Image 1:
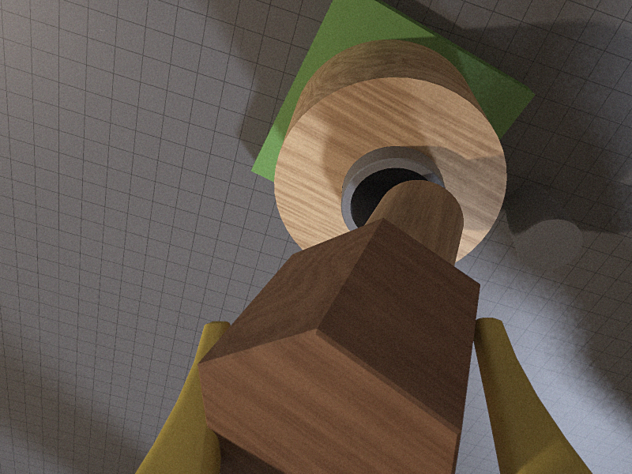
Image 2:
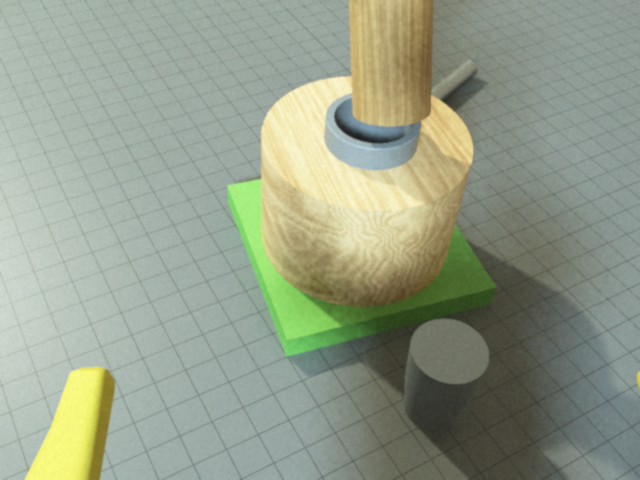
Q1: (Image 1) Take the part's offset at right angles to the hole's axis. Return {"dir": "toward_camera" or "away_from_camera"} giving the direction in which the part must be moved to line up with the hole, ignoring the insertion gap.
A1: {"dir": "toward_camera"}
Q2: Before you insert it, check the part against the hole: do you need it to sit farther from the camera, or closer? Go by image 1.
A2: Closer
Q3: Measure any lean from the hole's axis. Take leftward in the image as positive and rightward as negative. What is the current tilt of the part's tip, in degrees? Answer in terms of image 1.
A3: -13.4°
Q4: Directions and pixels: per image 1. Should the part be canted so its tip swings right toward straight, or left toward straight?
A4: Left
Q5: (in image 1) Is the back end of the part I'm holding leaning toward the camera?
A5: Yes.
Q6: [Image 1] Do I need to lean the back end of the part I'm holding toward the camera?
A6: No.
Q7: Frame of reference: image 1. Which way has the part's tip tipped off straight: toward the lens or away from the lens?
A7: Away from the lens, by 10.4°.
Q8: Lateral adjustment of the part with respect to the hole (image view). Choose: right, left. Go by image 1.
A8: Left
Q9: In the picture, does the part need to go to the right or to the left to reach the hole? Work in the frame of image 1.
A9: It needs to go to the left.
